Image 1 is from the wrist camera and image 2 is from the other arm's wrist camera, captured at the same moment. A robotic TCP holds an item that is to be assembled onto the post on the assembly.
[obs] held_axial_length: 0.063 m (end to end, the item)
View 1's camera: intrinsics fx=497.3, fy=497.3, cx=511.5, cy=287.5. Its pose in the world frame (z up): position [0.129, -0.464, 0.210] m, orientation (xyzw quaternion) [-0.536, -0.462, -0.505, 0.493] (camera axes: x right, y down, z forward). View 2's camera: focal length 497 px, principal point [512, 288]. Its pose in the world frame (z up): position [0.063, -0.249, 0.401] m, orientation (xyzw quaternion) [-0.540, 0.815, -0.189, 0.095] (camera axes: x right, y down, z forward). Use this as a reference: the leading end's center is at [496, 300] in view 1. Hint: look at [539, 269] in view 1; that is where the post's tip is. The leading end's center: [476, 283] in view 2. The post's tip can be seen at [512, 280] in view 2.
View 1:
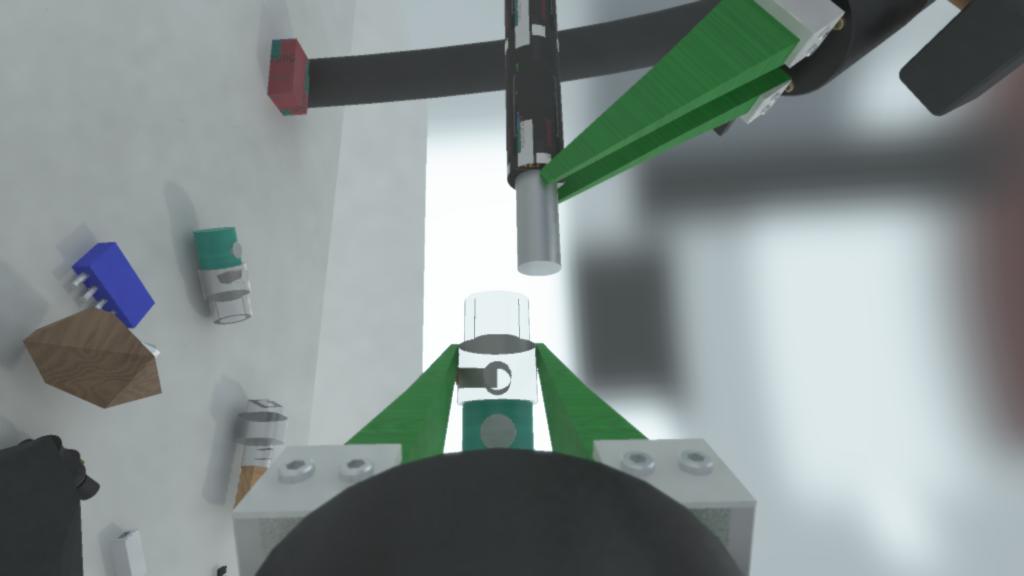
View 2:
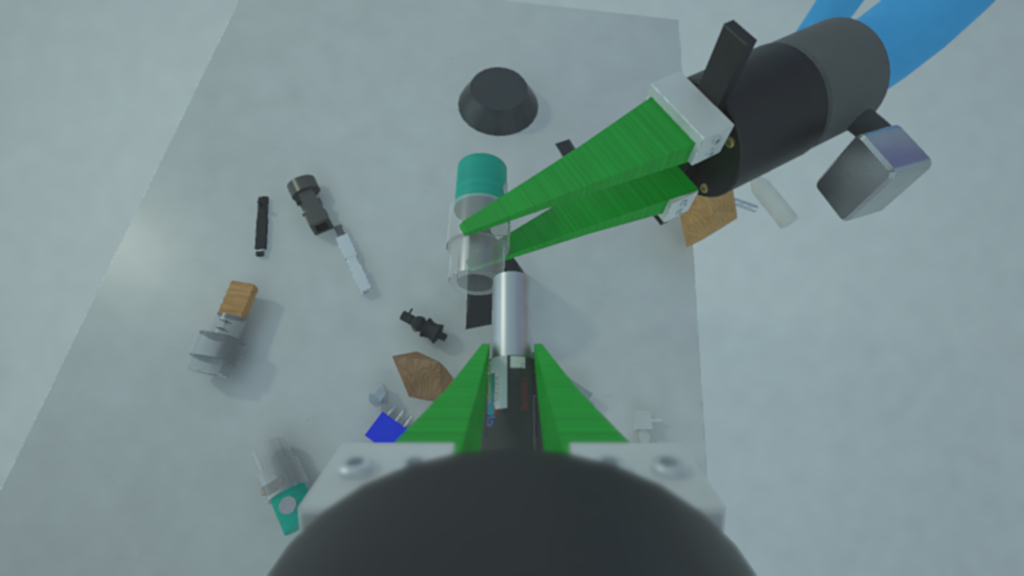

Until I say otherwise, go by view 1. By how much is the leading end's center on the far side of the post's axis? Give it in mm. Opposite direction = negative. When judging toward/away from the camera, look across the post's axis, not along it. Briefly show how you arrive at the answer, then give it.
View 1: leading end at [496, 300], post at [539, 269]
View 2: leading end at [476, 283], post at [512, 280]
Let g be the gap along the axis, d the offset away from view 1's camera, and s the offset to the right in view 1
s ≈ -15.5 mm
In view 1 it looks 11.2 mm out along the axis: 0.93 g + 0.36 d + 0.02 s = 11.2
In view 2 it looks -15.7 mm across the axis (right is positive): -1.0 d + 0.04 s = -15.7
Solving: g = 6.5 mm, d = 15.1 mm
Final answer: 15.1
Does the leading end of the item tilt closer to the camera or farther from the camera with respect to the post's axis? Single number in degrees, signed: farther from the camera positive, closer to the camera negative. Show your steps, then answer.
If it were straight, the item would be seen about 73° from end-on
It's seen about 72° from end-on
Its back end leans 73 - 72 = 1° closer to the camera, so its leading end points farther from the camera
Final answer: 1
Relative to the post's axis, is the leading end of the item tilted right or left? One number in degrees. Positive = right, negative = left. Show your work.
Leading end at [496, 300]
30 mm back along its center line: [497, 381]
If it were straight, that would be at [497, 381]
The difference has a component of 0.4 px right
At about 2.83 px/mm, that's 0.4 / 2.83 = 0.1 mm
Its back end leans asin(0.1 / 30) = 0° that way
Final answer: 0
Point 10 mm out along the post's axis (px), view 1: [540, 296]
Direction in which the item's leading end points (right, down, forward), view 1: [-0.02, -0.94, 0.34]
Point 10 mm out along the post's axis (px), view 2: [512, 259]
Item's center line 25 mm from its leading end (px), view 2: [478, 234]
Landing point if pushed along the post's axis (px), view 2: [475, 296]
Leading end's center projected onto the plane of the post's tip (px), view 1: [496, 284]
